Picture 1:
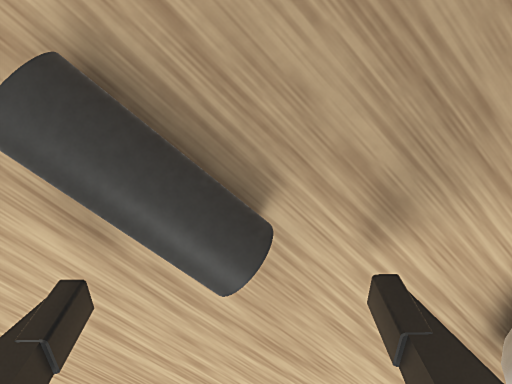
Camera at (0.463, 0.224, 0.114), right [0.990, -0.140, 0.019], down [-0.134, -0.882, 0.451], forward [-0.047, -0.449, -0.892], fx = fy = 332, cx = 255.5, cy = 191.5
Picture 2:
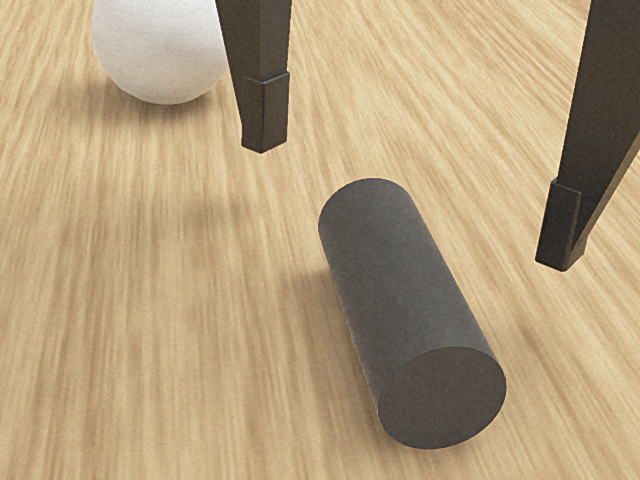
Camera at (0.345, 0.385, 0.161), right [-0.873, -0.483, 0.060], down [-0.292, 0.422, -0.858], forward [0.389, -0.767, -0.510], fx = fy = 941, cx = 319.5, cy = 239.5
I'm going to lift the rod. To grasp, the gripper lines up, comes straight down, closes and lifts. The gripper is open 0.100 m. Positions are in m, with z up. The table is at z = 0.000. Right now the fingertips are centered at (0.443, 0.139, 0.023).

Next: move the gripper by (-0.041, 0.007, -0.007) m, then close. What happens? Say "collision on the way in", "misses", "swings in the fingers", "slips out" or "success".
slips out

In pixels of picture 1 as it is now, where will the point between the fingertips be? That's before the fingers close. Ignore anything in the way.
(120, 277)

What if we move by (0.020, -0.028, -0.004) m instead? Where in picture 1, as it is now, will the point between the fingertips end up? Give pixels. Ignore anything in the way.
(290, 330)

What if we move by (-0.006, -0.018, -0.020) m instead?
(226, 290)

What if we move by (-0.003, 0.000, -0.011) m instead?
(223, 273)

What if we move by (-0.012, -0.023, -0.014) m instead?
(213, 310)

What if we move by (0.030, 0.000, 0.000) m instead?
(314, 281)
